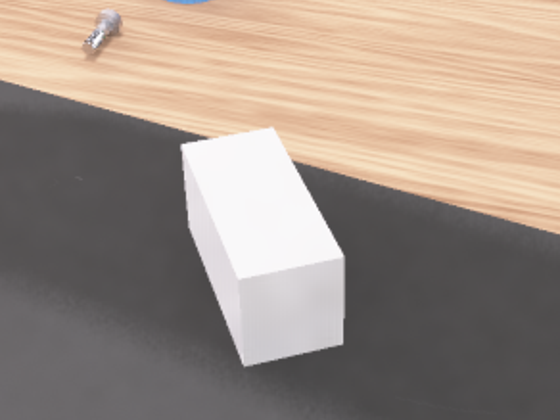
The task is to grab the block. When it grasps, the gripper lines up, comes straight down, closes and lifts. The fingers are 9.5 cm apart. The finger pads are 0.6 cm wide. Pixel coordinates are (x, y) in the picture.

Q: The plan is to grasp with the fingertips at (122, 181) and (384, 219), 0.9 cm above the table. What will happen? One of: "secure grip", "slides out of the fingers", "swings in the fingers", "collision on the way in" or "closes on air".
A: slides out of the fingers
